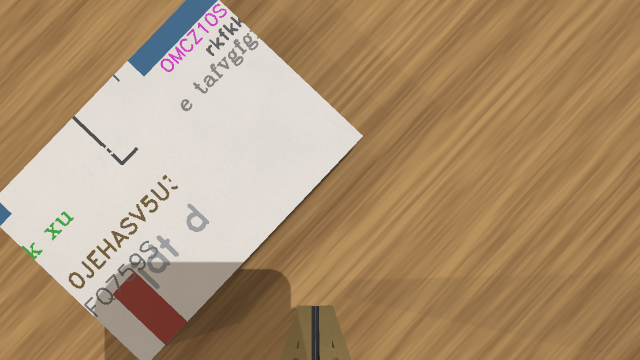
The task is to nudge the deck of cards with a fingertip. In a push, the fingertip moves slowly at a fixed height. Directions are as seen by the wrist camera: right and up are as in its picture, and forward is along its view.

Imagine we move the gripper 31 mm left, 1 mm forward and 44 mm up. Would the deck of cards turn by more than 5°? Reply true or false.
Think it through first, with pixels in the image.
The push goes from (315, 311) to (212, 166).
In the image, it goes mostly up.
The center of mass is at (181, 174).
The push's line passes right of the center of mass.
Pushing up, right of the center of mass, turns it counterclockwise.
Answer: true

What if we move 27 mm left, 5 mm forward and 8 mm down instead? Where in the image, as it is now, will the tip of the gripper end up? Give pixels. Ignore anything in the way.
(227, 334)

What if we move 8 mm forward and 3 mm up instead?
(314, 294)

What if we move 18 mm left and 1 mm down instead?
(256, 314)
